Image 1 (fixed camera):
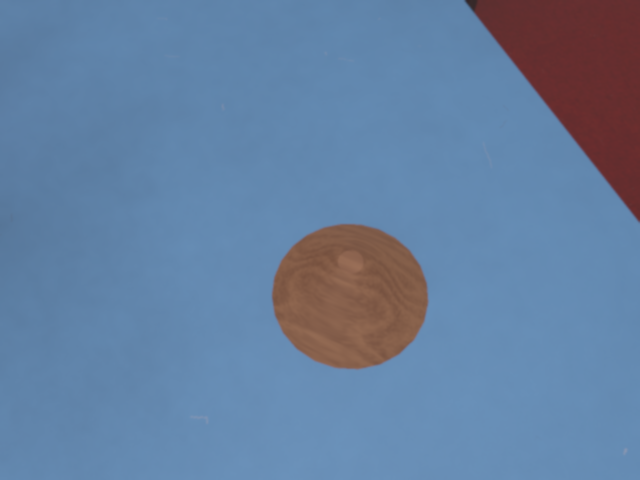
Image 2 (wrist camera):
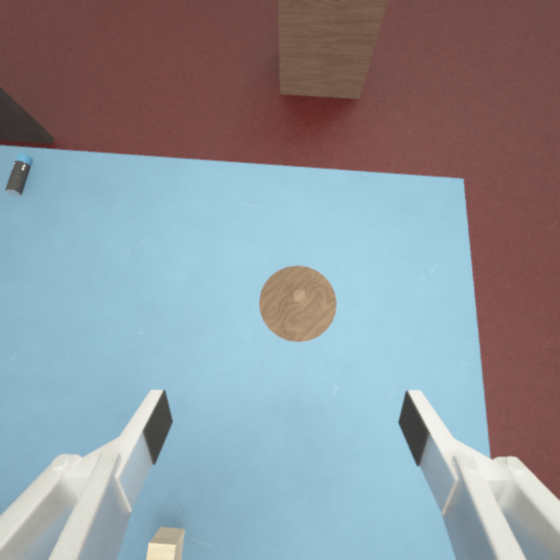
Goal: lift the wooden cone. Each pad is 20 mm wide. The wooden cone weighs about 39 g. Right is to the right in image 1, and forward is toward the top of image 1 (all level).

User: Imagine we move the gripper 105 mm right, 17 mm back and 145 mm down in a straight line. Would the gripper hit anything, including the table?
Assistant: Yes.
